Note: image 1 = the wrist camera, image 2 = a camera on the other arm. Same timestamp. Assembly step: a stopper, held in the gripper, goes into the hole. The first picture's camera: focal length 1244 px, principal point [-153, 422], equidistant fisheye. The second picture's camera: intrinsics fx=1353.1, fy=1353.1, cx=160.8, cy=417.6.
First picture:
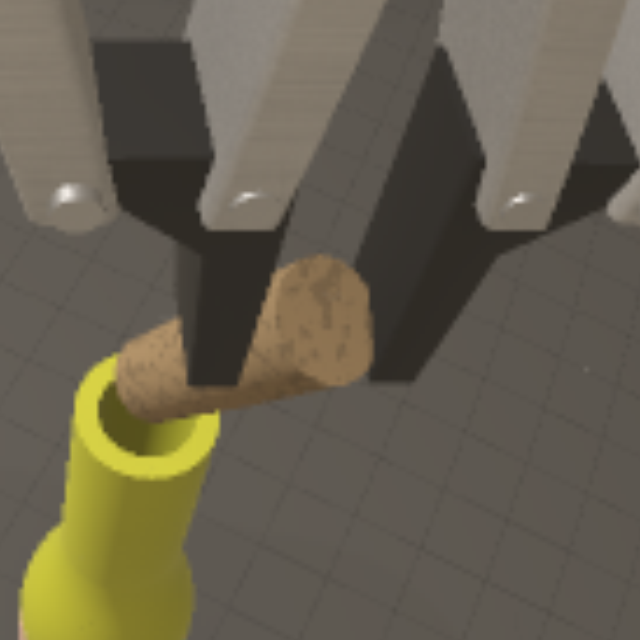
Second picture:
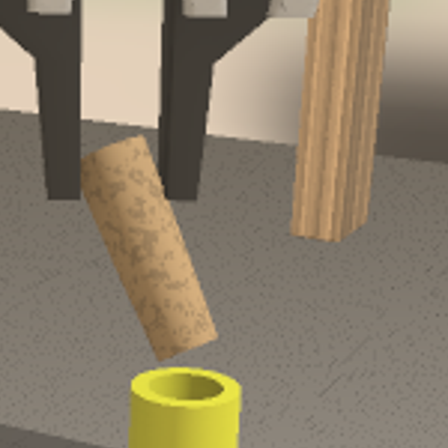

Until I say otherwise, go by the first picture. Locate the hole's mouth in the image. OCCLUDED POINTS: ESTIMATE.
[147, 412]

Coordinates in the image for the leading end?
[153, 379]

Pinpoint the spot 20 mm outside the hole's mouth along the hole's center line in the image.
[163, 329]

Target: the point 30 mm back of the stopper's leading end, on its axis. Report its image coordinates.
[284, 334]

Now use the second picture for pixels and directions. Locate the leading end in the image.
[188, 349]

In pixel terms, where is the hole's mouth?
[185, 386]

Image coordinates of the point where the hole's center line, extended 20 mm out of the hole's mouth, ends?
[191, 281]

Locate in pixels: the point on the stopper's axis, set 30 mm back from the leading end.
[125, 194]

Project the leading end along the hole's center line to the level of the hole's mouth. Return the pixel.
[186, 388]

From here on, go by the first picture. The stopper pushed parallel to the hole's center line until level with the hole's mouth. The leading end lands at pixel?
[147, 407]

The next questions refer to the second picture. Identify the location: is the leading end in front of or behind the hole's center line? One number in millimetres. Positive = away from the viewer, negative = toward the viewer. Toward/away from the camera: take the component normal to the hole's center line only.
-0.7

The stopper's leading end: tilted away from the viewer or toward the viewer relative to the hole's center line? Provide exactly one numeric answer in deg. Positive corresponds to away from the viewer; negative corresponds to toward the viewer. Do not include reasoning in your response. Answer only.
-18.8

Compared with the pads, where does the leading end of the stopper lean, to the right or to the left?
Right

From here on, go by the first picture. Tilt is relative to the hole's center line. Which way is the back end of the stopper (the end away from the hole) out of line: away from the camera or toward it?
Toward it
